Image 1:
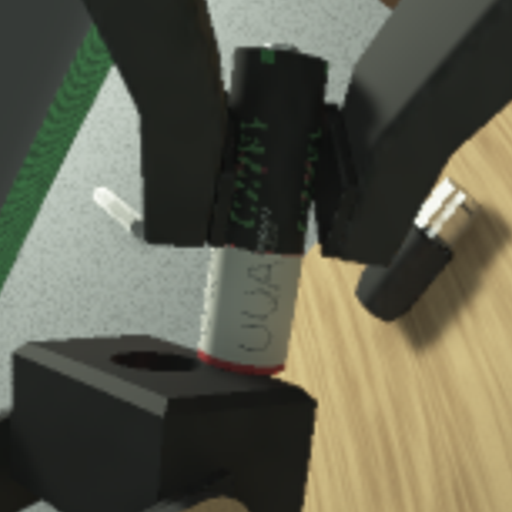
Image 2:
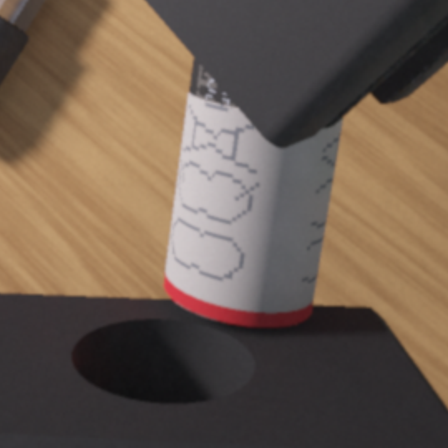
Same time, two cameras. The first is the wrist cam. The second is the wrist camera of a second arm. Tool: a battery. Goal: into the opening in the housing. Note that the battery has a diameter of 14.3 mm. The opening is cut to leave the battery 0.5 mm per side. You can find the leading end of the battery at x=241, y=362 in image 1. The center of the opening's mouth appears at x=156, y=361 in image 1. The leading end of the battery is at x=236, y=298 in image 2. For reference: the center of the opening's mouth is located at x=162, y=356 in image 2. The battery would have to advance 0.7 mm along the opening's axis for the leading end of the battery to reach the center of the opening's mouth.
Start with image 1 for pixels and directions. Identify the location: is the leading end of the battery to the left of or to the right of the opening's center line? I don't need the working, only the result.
right
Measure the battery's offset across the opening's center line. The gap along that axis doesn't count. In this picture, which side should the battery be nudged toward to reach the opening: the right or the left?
It should be nudged toward the left.
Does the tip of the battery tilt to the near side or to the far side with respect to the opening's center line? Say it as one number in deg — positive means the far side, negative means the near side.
+4
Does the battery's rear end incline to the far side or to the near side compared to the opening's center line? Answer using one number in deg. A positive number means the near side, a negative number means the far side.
+4
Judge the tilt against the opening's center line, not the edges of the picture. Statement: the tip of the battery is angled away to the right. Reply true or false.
false
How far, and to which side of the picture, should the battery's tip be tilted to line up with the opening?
3° to the right
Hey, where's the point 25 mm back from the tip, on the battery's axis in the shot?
x=263, y=210
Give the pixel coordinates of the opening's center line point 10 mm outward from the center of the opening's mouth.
x=160, y=300
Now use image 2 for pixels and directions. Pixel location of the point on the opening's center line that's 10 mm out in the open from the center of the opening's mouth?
x=166, y=241
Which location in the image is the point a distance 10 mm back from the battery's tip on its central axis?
x=251, y=199
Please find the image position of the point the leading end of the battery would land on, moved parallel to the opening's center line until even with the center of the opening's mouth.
x=236, y=305
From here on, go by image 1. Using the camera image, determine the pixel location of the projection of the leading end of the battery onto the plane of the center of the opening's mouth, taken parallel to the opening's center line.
x=241, y=367
